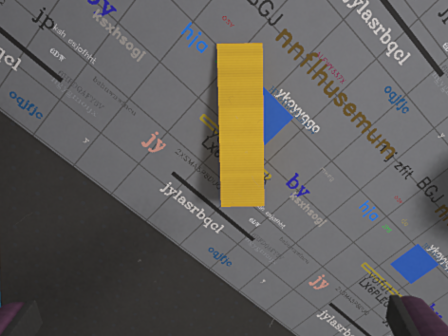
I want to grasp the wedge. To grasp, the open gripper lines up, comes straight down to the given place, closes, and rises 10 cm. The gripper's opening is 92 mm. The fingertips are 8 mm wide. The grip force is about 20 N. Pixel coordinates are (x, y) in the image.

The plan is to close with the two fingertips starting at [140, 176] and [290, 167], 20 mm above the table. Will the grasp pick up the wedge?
Yes
